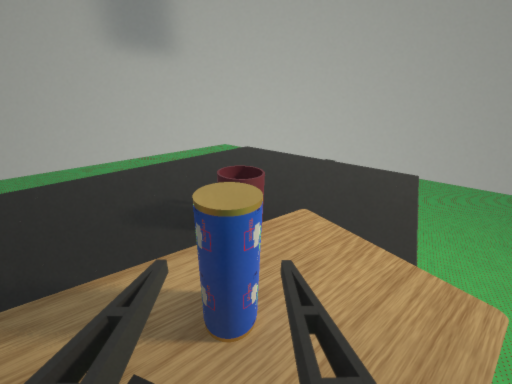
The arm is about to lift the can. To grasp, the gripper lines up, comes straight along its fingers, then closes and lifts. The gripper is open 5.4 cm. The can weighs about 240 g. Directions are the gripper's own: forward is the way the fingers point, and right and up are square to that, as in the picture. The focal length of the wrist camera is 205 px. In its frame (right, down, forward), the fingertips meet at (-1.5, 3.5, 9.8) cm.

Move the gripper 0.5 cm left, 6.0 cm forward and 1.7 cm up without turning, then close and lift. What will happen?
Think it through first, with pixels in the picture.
Open fingertips: (188, 186) and (264, 187)
Their height above the table: 14.3 cm
Way in: clear.
Between the pads: nothing. They close 0.5 cm to the side of it.
Answer: The fingers miss it, and close on air.

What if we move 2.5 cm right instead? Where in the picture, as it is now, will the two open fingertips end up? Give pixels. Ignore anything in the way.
(220, 265) and (331, 266)

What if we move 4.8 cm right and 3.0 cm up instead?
(272, 211) and (394, 213)

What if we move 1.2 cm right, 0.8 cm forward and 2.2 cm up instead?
(193, 216) and (306, 217)

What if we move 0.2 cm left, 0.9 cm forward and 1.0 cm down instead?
(172, 267) and (272, 268)
